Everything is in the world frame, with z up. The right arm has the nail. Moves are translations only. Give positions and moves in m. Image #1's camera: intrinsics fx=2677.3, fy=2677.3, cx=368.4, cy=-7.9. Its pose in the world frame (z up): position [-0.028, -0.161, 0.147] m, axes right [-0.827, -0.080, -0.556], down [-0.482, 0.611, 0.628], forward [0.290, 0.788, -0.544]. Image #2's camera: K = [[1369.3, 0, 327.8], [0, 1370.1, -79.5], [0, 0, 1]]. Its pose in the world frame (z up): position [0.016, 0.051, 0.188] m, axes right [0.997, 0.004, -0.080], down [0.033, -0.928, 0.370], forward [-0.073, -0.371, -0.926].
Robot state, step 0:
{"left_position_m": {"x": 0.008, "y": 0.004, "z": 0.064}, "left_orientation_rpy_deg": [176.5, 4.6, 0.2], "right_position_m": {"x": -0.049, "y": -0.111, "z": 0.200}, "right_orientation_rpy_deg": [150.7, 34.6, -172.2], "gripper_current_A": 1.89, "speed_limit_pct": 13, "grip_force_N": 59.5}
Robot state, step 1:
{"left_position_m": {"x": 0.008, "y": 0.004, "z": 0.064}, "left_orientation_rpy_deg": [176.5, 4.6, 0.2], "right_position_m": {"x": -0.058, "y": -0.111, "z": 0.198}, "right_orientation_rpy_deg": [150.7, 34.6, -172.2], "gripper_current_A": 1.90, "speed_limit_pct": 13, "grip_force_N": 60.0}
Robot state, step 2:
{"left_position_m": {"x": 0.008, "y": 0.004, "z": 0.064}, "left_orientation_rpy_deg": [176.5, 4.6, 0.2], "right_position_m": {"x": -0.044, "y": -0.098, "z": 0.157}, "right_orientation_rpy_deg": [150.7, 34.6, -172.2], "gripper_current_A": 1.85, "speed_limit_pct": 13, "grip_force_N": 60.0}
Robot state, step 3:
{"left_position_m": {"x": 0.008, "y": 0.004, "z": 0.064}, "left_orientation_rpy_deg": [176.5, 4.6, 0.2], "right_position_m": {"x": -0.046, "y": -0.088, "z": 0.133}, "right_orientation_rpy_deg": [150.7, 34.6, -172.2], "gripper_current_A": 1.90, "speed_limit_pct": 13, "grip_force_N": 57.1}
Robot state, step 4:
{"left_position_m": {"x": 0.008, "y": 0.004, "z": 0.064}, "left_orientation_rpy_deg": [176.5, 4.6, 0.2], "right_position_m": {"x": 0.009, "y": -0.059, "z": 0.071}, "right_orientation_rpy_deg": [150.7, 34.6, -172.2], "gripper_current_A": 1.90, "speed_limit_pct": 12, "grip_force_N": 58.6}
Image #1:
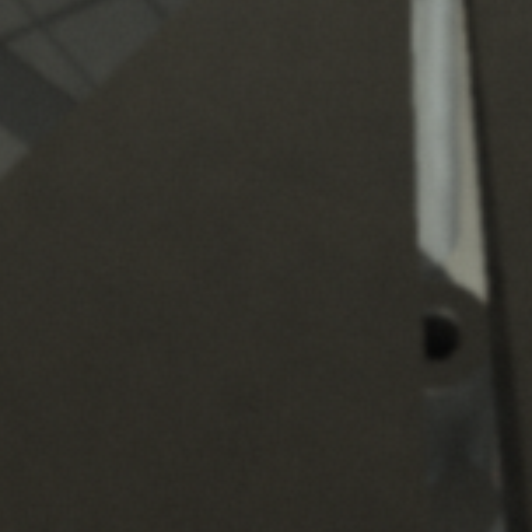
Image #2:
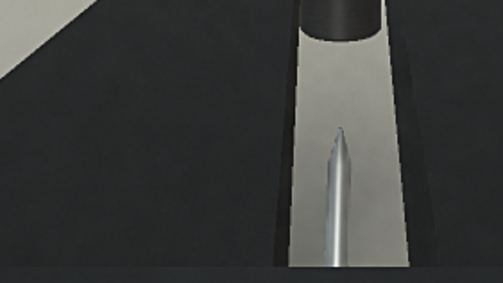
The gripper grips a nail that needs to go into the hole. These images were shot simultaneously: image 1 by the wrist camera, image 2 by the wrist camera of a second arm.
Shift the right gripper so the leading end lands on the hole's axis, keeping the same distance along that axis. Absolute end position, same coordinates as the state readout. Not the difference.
{"x": 0.009, "y": -0.059, "z": 0.072}

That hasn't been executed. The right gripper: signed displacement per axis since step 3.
{"x": 0.055, "y": 0.029, "z": -0.062}

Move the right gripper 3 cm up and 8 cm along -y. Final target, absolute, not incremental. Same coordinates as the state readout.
{"x": 0.009, "y": -0.139, "z": 0.101}
